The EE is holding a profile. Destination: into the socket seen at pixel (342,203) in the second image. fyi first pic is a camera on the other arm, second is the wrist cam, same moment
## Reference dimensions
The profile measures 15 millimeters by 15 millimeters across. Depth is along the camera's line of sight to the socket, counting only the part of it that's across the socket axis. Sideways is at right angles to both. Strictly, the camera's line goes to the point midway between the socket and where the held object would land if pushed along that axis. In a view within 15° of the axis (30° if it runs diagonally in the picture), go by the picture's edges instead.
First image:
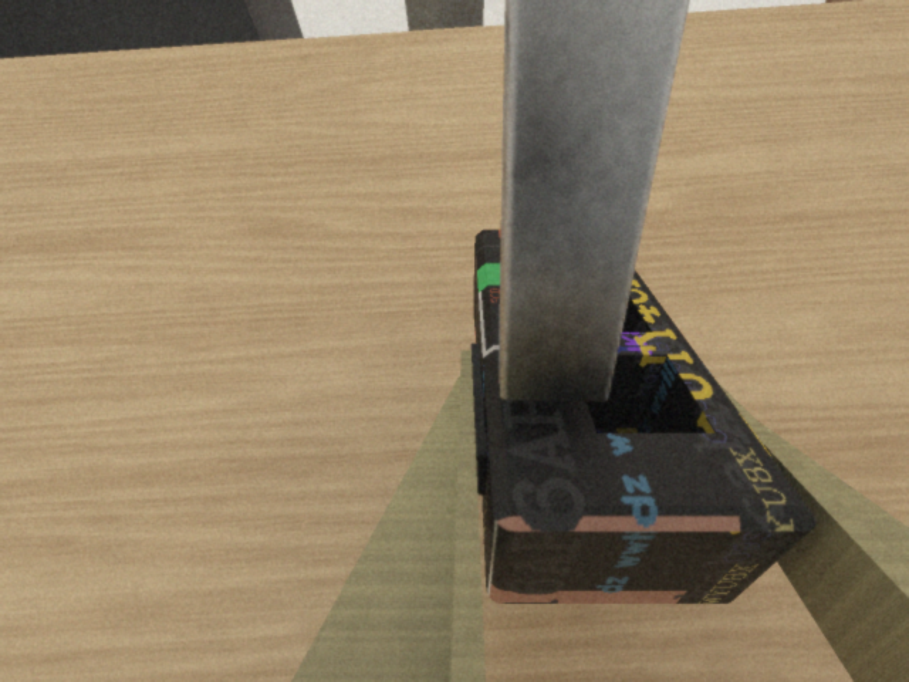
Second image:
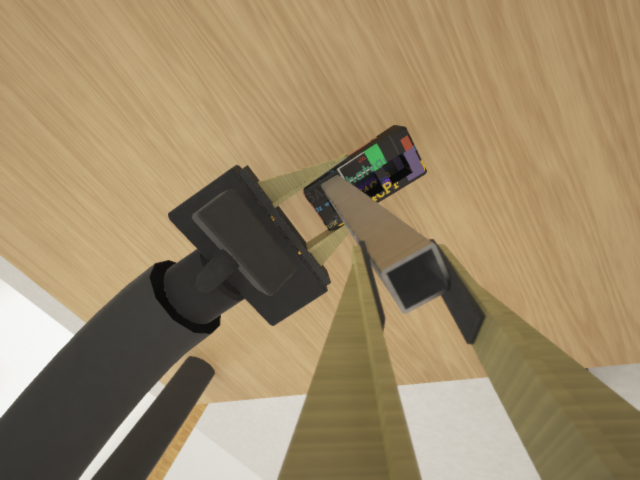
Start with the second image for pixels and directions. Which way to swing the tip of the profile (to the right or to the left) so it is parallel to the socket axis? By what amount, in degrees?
6° right
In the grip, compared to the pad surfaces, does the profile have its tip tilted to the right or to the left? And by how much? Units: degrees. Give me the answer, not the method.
6° left
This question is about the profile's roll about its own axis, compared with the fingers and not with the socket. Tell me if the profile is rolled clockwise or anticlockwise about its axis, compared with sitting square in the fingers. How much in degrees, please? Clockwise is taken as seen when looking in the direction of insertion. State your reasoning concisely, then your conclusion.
Across its tip, its midline runs from (325, 193) to (343, 183)
Square in the fingers, that would run from (324, 188) to (344, 188)
So it's rolled about 28° anticlockwise
So: 28° anticlockwise
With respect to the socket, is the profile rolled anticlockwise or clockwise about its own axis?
clockwise
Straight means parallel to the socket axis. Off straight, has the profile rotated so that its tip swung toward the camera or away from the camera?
Away from the camera
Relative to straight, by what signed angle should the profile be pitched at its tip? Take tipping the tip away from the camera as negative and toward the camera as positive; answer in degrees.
+4°
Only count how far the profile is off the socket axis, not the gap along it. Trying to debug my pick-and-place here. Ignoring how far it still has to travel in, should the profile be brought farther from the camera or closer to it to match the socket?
Farther
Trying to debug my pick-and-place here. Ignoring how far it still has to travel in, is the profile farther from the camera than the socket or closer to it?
Closer
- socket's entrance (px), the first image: (635, 389)
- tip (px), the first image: (548, 368)
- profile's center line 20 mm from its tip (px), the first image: (560, 242)
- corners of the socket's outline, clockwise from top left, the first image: (570, 354), (667, 354), (717, 433), (596, 433)
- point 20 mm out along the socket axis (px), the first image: (678, 278)
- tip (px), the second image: (334, 188)
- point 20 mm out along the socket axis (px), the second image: (345, 212)
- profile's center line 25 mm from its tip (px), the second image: (340, 194)
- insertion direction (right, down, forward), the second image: [-0.05, -0.41, 0.91]
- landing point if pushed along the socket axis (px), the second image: (333, 187)
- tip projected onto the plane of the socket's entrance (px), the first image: (545, 384)
